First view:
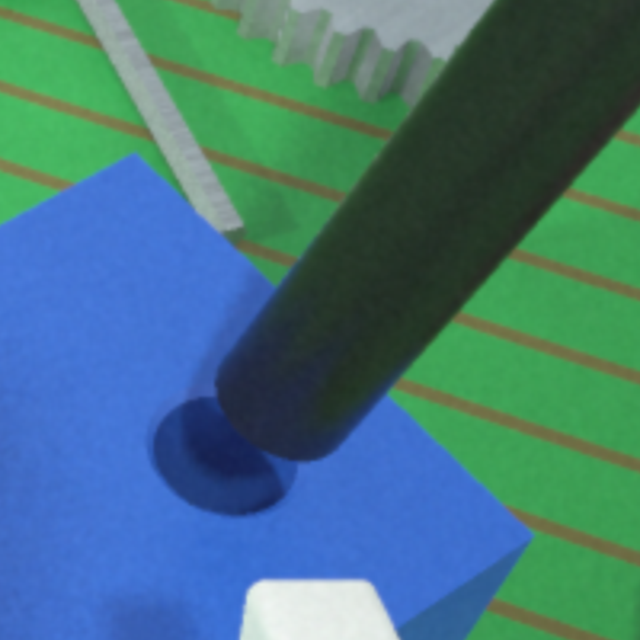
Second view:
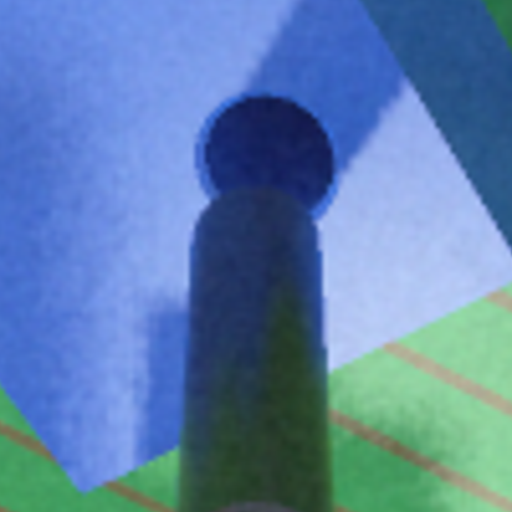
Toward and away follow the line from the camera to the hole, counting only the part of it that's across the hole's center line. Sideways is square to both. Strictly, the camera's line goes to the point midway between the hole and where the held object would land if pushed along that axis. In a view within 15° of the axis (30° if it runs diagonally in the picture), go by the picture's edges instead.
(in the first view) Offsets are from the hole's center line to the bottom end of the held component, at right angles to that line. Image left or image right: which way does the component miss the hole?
Image right
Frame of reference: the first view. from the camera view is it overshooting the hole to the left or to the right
to the right
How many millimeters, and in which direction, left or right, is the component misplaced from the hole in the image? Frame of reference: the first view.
2.3 mm, right
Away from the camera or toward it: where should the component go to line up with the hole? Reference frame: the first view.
Away from it
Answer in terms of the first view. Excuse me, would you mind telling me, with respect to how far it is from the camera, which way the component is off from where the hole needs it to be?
Too near the camera
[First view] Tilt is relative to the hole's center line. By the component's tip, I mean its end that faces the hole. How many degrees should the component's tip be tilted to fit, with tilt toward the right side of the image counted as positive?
11°
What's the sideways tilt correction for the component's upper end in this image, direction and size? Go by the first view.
Left, 11°
